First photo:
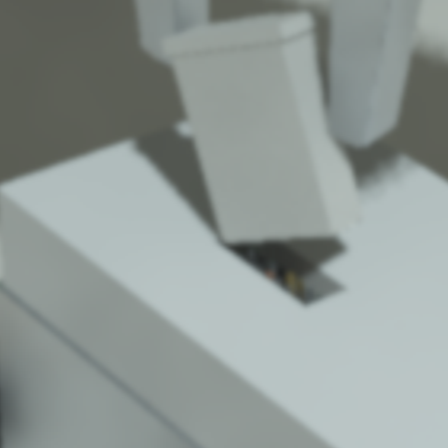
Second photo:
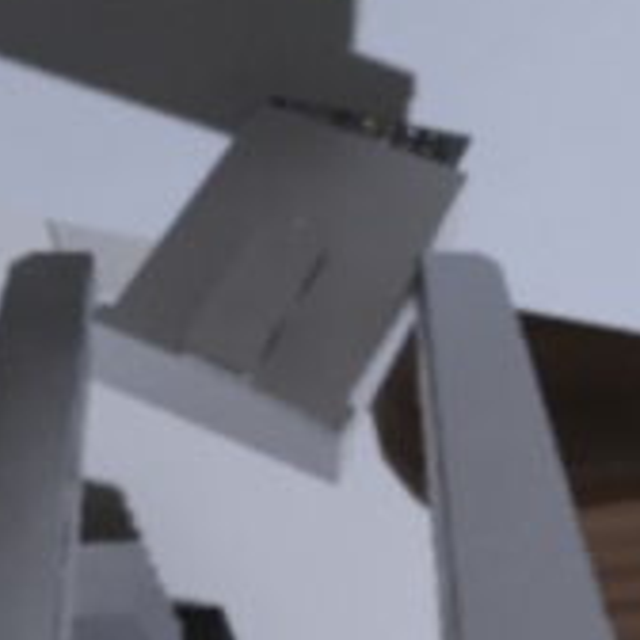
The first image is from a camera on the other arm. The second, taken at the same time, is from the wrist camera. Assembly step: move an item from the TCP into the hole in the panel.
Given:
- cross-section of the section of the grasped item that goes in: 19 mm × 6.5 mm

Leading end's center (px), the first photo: [293, 232]
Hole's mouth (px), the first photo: [280, 264]
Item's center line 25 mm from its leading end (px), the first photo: [242, 45]
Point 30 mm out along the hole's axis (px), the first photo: [283, 58]
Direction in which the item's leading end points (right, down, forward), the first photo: [0.24, 0.94, 0.26]
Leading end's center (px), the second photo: [361, 162]
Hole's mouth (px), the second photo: [354, 140]
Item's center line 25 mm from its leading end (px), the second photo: [228, 375]
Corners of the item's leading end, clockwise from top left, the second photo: [262, 98], [470, 171], [463, 226], [261, 153]
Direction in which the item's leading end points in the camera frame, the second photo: [0.44, -0.52, 0.73]
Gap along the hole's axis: 4.2 mm
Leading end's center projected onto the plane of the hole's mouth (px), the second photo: [361, 125]
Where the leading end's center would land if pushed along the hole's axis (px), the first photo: [292, 259]

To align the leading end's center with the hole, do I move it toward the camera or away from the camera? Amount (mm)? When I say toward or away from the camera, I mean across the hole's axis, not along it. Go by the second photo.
Away, 2.0 mm

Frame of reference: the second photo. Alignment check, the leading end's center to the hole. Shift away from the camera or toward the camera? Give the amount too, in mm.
Away, 2.0 mm

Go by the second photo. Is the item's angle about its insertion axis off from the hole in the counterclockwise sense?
Yes.

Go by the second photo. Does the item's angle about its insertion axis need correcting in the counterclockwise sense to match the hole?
No.

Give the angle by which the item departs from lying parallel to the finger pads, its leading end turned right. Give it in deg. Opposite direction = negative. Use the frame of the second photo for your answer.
26

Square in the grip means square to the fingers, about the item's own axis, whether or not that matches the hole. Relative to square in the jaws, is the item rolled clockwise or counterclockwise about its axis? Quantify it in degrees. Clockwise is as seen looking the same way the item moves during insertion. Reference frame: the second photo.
Clockwise, 1 degree

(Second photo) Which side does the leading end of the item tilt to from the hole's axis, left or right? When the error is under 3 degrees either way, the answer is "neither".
Right

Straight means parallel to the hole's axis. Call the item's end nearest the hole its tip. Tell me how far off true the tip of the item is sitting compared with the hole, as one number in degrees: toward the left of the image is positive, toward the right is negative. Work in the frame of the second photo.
-24°

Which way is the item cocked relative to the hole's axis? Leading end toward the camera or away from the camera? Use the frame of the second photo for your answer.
Away

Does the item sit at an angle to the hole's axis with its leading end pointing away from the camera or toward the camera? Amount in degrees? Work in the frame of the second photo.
Away, 6 degrees
